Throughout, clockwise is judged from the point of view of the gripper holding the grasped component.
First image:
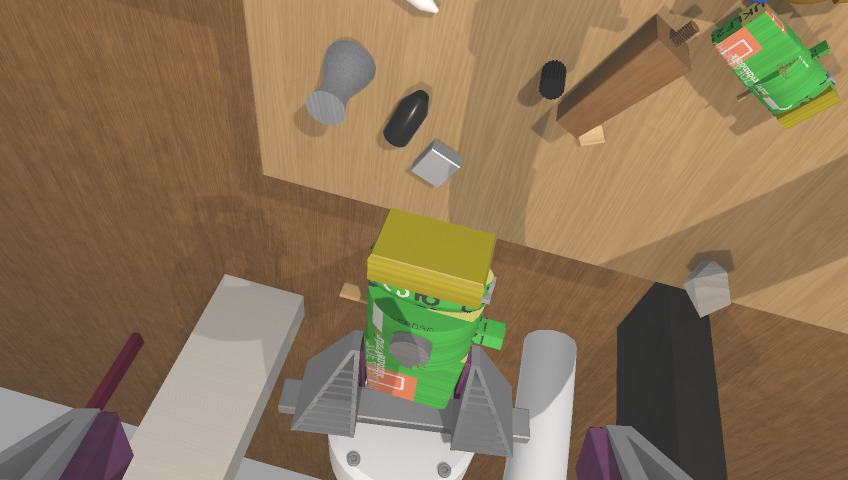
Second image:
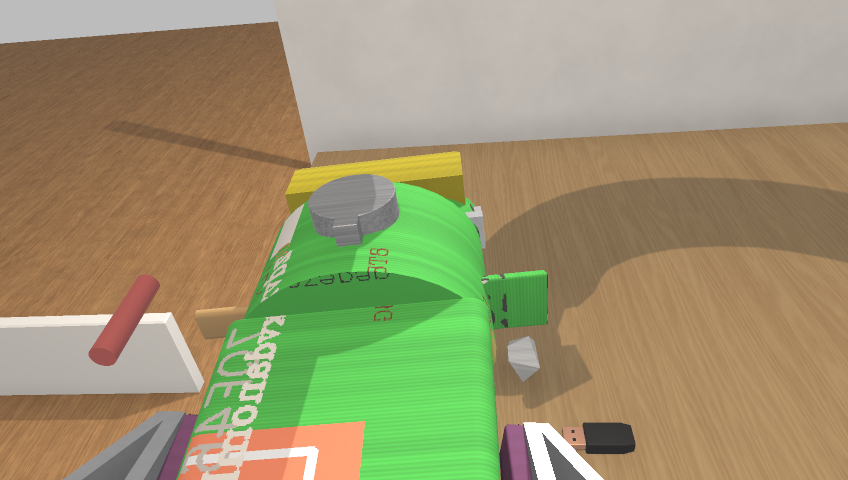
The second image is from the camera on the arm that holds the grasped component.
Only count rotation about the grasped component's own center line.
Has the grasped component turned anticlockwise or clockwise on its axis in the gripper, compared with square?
Anticlockwise
